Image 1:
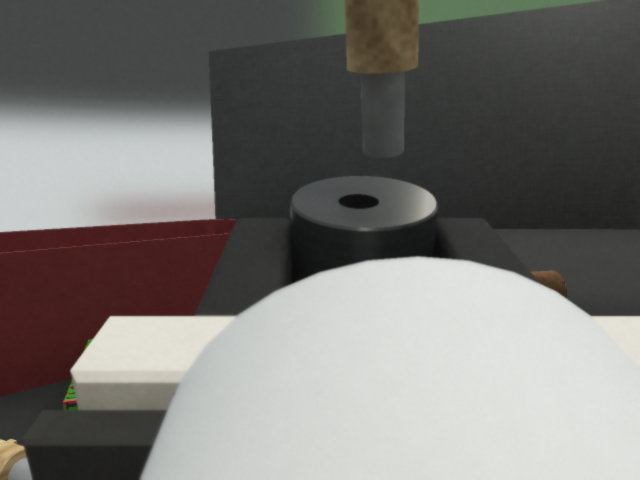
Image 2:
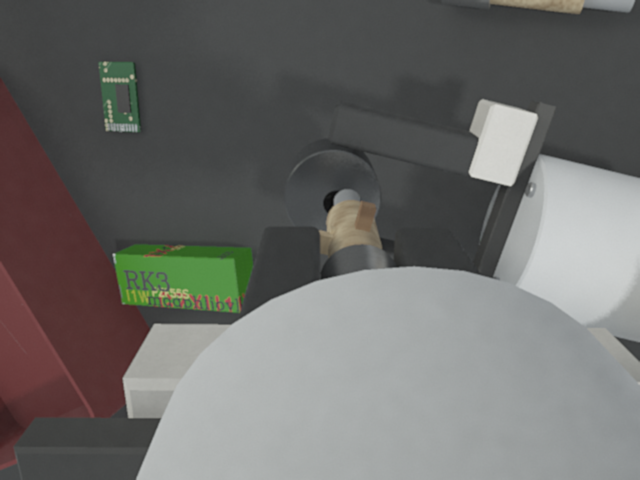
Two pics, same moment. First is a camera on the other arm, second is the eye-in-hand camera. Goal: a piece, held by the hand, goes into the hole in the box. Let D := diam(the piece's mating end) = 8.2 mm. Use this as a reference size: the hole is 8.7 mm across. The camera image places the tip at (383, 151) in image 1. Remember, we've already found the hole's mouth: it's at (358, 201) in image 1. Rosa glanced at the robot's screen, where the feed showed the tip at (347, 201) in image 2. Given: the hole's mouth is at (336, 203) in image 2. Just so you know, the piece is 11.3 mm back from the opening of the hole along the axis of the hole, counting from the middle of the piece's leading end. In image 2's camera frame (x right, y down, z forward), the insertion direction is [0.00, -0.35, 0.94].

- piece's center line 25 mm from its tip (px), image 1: (381, 16)
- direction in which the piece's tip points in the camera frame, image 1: [0.06, 0.89, 0.44]
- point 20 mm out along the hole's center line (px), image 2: (338, 223)
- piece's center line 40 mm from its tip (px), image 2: (356, 261)
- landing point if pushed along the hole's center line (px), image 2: (345, 191)
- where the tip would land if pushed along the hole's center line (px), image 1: (380, 204)
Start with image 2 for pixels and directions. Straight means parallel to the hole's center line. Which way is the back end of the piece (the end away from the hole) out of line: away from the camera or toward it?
Away from the camera
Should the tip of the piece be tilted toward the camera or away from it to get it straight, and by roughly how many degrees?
Away from the camera, 4°
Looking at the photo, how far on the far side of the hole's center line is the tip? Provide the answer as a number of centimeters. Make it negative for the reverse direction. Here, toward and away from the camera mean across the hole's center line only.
-0.34
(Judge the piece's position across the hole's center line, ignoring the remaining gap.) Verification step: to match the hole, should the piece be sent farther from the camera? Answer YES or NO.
YES
